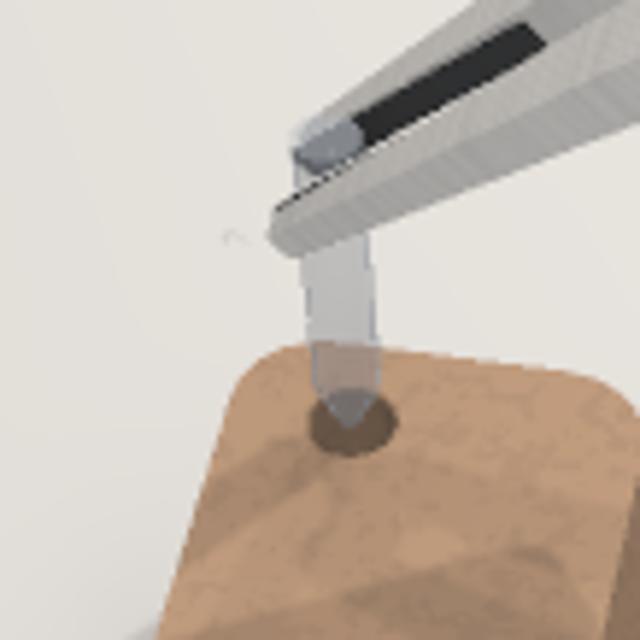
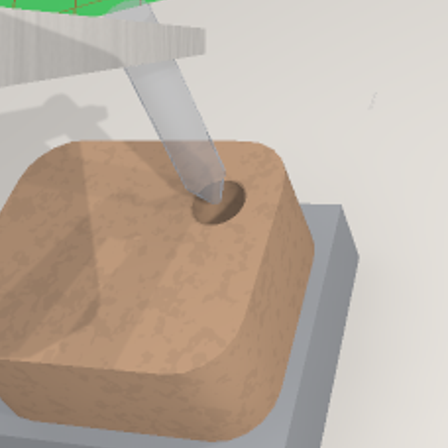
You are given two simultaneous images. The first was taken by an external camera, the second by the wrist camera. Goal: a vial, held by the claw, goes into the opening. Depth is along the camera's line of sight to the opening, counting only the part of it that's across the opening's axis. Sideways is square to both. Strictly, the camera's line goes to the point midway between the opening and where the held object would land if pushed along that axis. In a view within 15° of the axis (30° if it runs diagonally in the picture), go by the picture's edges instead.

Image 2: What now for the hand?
It's lined up and straight, so guide it straight in.
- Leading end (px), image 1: (350, 422)
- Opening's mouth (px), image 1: (351, 421)
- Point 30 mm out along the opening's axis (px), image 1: (335, 244)
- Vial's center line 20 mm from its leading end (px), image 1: (340, 305)
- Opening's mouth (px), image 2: (217, 200)
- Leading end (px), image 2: (216, 200)
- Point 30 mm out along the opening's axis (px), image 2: (165, 92)
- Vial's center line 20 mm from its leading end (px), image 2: (182, 131)
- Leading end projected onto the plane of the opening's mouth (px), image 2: (216, 200)
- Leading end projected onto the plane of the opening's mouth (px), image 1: (350, 423)
